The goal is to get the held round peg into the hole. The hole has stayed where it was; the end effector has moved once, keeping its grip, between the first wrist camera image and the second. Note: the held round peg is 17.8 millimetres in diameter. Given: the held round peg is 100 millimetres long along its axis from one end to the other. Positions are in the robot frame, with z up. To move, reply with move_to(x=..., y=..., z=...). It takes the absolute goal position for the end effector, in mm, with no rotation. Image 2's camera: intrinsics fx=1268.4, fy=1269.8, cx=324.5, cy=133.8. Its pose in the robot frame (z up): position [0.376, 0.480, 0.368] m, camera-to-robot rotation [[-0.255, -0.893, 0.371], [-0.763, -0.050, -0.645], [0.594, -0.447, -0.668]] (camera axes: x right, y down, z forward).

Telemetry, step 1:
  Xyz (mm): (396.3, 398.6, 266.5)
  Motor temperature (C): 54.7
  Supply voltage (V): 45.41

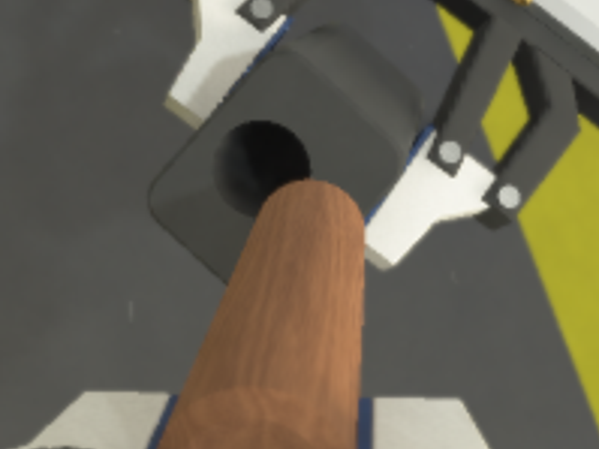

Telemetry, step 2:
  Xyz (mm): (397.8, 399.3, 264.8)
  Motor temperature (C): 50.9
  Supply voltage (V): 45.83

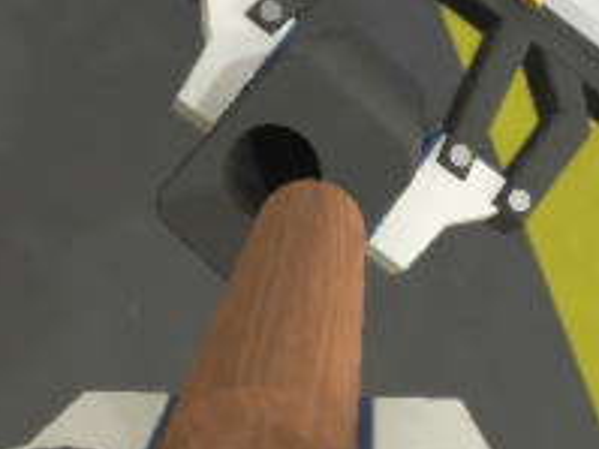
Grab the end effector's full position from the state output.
(397.8, 399.3, 264.8)
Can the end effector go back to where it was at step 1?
move_to(x=396.3, y=398.6, z=266.5)
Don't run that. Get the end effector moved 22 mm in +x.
move_to(x=419.8, y=399.3, z=264.8)
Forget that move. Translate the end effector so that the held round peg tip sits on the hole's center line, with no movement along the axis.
move_to(x=405.5, y=406.7, z=261.4)
